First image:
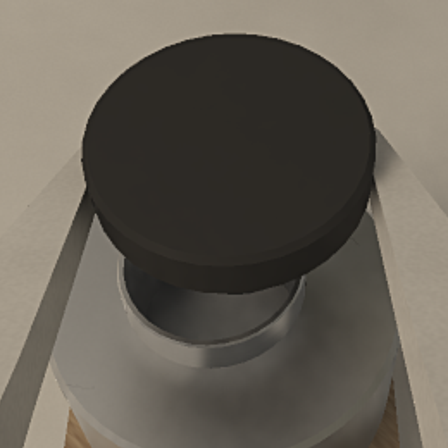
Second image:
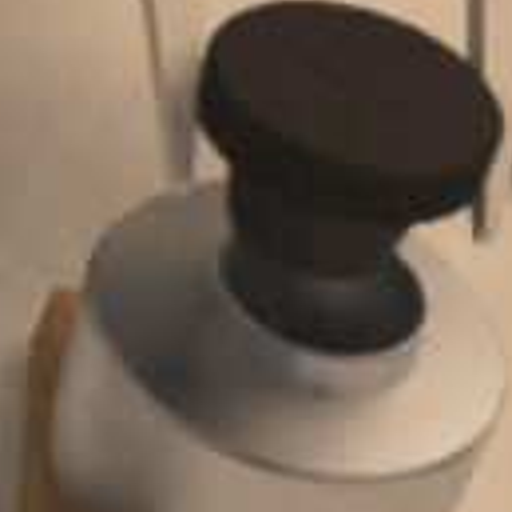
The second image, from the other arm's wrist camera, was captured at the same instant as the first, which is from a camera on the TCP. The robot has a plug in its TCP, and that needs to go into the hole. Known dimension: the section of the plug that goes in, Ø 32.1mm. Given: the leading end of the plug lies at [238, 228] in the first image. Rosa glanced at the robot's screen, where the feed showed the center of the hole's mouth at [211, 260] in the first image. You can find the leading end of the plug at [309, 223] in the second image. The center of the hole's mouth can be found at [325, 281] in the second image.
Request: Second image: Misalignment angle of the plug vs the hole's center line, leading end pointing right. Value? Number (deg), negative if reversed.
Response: 1
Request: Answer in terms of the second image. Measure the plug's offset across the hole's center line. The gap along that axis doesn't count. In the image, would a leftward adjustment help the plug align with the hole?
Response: No
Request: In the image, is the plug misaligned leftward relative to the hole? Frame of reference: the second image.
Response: Yes
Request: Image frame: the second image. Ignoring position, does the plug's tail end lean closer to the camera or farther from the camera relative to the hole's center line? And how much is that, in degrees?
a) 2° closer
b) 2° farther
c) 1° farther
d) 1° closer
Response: b
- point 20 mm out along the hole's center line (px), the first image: [202, 197]
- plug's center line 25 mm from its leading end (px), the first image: [229, 141]
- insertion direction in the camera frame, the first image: [0.00, 0.61, 0.79]
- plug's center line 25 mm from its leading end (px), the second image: [354, 89]
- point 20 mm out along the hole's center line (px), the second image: [361, 183]
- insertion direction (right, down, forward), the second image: [-0.20, 0.77, 0.60]
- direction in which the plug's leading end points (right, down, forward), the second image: [-0.20, 0.79, 0.58]
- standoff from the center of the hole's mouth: 10.7 mm
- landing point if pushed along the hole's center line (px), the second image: [291, 275]
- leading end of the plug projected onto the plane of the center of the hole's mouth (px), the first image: [241, 260]
